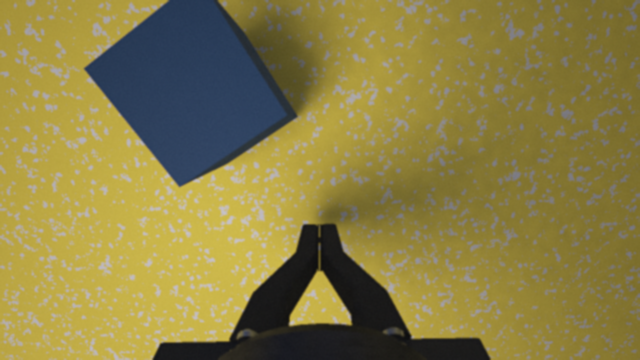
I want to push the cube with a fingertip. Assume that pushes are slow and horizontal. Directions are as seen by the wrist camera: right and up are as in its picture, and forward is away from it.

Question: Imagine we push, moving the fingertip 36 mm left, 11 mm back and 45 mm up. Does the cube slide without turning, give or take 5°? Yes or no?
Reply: No

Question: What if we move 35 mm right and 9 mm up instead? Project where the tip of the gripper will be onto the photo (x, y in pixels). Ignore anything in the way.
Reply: (395, 215)

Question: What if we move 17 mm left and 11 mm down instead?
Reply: (281, 259)

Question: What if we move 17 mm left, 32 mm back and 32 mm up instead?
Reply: (268, 161)

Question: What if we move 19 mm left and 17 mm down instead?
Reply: (278, 273)
